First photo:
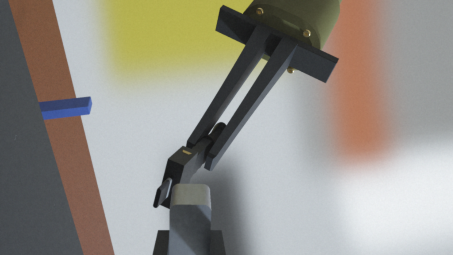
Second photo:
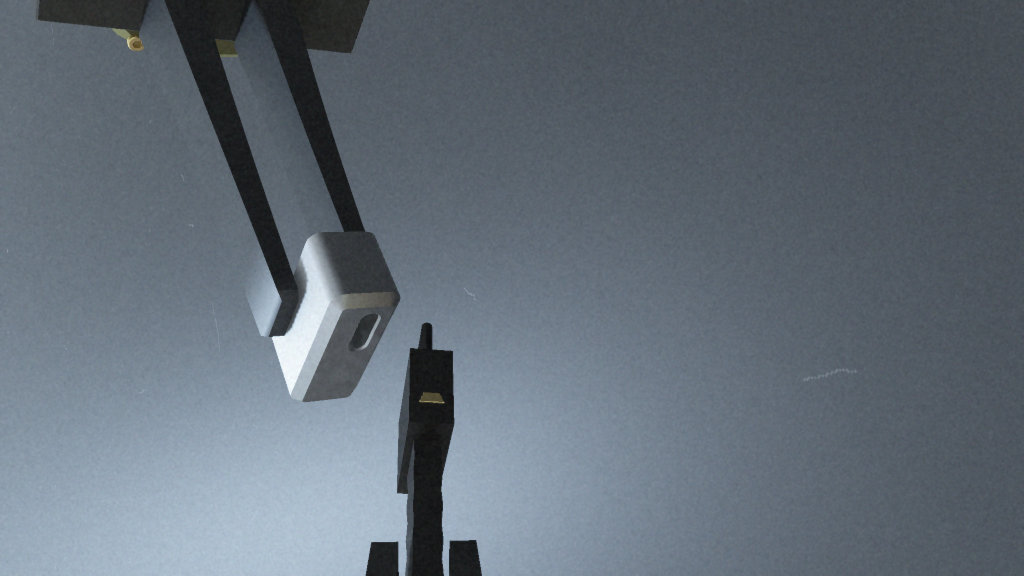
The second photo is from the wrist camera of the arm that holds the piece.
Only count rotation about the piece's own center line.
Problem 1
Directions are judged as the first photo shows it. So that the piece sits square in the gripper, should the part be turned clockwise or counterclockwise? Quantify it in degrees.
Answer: Clockwise, 6°
